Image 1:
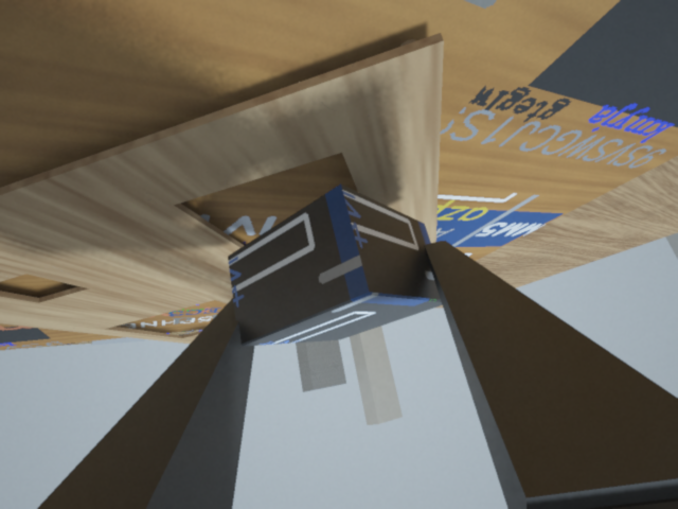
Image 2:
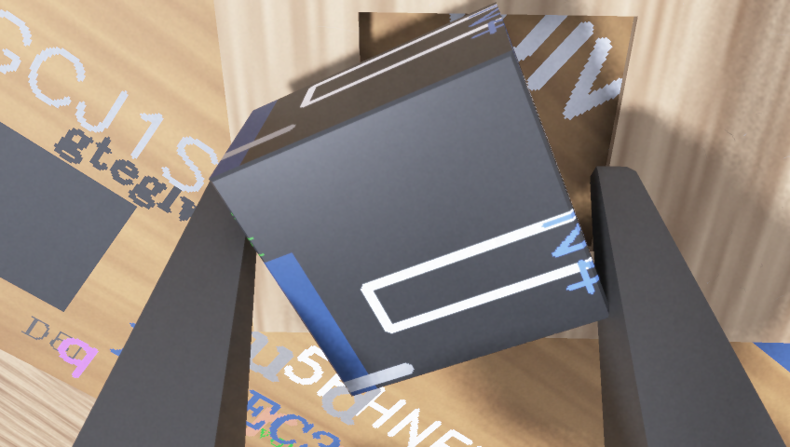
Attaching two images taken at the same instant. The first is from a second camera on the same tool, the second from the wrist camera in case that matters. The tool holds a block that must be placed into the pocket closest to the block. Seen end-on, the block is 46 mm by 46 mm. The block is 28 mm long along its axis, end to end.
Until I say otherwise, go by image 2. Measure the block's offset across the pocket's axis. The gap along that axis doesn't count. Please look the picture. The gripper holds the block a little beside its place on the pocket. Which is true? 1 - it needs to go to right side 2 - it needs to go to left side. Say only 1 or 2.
1
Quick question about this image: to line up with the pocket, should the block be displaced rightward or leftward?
It should be displaced rightward.
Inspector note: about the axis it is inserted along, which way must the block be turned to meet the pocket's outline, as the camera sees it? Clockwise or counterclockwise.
clockwise
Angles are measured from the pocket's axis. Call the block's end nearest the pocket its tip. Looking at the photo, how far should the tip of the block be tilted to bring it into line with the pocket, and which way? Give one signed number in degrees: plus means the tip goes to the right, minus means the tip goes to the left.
-2°
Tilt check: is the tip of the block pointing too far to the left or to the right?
right
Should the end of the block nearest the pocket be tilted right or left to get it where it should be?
left
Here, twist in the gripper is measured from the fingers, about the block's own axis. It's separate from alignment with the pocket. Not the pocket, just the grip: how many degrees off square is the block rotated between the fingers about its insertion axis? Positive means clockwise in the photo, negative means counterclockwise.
-25°
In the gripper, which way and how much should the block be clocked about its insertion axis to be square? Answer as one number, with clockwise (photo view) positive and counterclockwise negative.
25°
